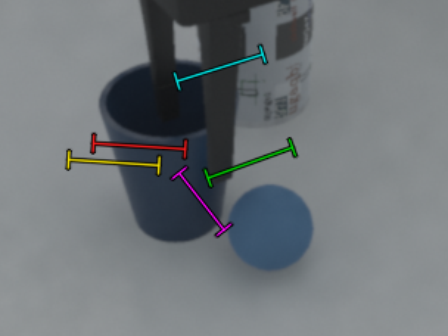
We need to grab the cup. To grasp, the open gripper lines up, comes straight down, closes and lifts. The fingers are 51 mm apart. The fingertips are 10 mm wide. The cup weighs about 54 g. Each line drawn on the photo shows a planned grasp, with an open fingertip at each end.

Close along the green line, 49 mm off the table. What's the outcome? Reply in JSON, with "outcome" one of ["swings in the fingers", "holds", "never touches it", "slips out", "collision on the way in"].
{"outcome": "collision on the way in"}
